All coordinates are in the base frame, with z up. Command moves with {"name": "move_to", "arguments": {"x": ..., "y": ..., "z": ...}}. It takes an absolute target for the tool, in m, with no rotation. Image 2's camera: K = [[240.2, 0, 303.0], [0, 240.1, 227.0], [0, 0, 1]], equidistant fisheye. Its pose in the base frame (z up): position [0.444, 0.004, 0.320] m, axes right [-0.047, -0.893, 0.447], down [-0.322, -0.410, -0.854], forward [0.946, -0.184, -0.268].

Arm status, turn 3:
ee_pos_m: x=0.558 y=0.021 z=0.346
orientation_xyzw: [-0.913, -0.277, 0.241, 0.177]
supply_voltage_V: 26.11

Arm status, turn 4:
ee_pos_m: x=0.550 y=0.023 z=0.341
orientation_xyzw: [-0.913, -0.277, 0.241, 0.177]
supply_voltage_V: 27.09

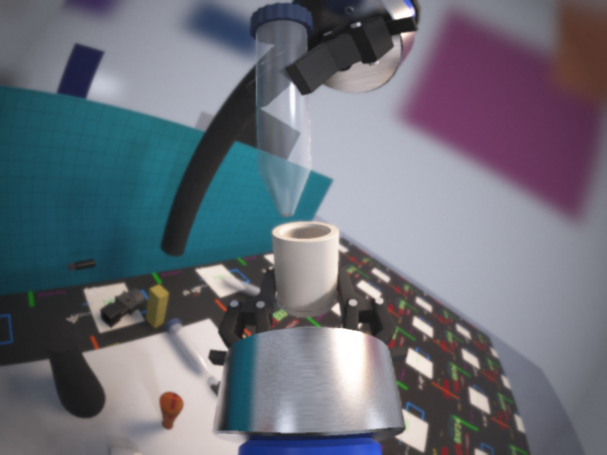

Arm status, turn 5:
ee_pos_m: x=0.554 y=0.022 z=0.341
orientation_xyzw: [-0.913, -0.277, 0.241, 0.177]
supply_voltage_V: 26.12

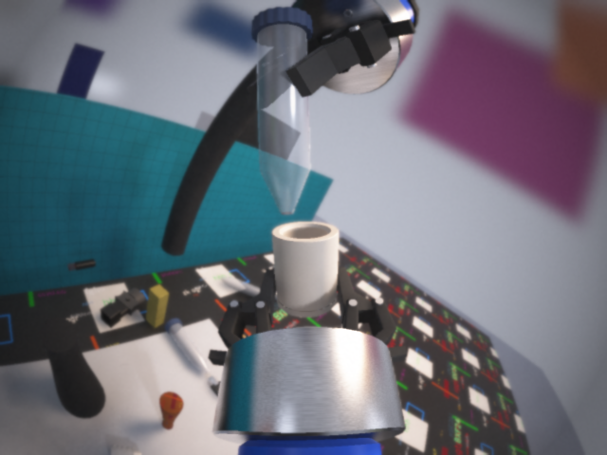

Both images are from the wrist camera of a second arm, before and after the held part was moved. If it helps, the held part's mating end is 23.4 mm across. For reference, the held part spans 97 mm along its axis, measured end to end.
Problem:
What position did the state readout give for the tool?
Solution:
x=0.554 y=0.022 z=0.341

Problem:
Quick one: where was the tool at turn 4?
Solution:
x=0.550 y=0.023 z=0.341

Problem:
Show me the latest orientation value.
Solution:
[-0.913, -0.277, 0.241, 0.177]
